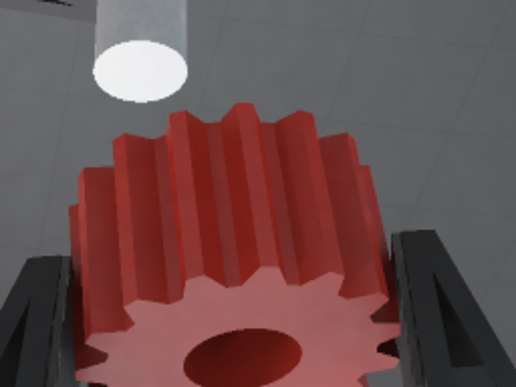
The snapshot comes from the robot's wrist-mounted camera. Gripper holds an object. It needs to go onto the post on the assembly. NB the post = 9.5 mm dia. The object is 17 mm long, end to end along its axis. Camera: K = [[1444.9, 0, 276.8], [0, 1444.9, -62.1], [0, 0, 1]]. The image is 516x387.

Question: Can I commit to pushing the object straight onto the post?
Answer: No. Swing the object's rear end 5 deg left, pivoting on its leading end. Move the object 8 mm left. Then guide it straight on.
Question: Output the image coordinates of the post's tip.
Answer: [140, 71]
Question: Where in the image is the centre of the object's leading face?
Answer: [221, 199]
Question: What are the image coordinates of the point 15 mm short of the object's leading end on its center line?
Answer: [240, 341]
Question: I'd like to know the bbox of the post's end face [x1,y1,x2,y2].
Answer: [94, 41, 186, 101]
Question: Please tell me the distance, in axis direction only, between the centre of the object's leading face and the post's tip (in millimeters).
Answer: 16 mm
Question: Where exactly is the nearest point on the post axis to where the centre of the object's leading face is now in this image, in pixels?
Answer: [137, 203]
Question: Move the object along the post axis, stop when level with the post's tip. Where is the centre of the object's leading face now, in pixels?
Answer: [218, 69]
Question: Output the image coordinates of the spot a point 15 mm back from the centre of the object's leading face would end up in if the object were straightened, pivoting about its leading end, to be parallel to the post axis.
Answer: [225, 342]
